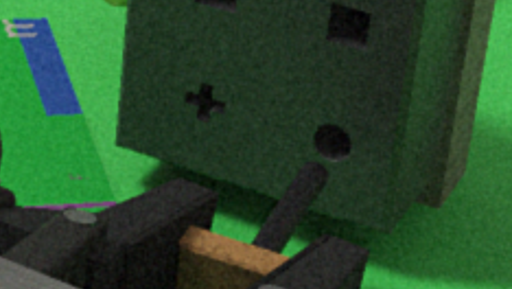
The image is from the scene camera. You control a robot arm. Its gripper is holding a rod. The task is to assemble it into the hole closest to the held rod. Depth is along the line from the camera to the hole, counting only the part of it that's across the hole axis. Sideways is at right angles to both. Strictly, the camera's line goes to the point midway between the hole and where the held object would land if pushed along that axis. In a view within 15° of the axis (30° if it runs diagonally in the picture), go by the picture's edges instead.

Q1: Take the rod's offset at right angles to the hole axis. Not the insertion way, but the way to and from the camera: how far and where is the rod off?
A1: 0.9 mm too far from the camera
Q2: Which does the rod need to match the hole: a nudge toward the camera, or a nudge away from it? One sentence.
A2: It needs a nudge toward the camera.
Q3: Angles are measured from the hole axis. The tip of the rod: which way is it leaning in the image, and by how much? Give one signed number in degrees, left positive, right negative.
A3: 4°
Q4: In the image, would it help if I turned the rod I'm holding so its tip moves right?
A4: Yes
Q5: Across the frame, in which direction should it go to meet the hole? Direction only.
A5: left
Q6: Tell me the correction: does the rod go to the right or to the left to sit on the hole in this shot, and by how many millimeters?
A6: To the left, 1.1 millimeters
